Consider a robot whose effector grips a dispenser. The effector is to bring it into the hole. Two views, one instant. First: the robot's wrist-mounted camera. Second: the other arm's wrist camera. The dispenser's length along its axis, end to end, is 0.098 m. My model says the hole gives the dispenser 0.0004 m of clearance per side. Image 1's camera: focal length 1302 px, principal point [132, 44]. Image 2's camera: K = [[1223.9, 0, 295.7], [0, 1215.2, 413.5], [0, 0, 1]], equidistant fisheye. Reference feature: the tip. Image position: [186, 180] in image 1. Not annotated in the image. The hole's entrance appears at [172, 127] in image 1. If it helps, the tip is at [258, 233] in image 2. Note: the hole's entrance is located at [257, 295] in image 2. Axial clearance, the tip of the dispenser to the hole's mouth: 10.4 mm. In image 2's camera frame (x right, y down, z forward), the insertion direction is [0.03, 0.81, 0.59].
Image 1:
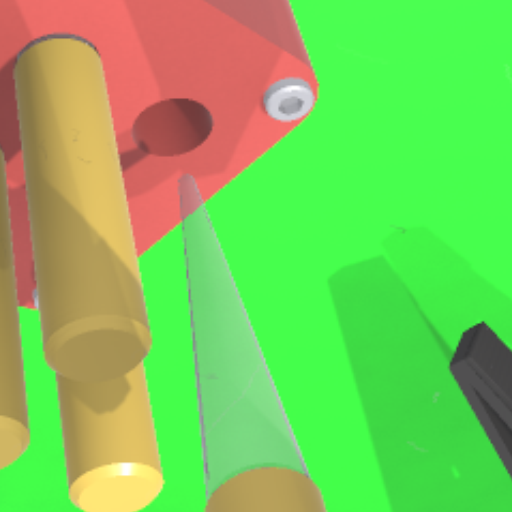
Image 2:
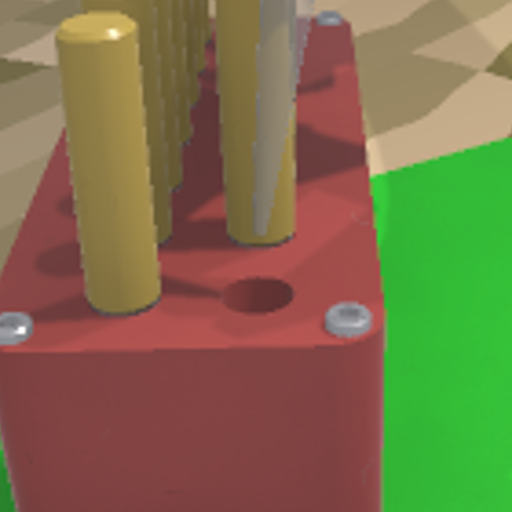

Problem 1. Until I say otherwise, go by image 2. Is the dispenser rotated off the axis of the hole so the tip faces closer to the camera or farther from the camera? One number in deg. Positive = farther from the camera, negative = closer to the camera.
-10
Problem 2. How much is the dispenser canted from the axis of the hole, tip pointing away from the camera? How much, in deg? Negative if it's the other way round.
-10
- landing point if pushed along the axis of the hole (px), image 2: [261, 293]
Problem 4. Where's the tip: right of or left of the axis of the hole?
right
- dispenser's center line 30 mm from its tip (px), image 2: [283, 33]
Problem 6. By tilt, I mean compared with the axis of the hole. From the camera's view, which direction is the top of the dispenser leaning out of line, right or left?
Right
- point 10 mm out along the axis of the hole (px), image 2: [254, 237]
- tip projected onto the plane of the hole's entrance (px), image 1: [173, 123]
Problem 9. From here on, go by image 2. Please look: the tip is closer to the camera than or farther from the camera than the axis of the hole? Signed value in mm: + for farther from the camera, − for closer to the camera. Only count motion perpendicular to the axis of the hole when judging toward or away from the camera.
0.4
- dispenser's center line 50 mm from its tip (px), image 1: [255, 475]
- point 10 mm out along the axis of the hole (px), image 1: [184, 182]
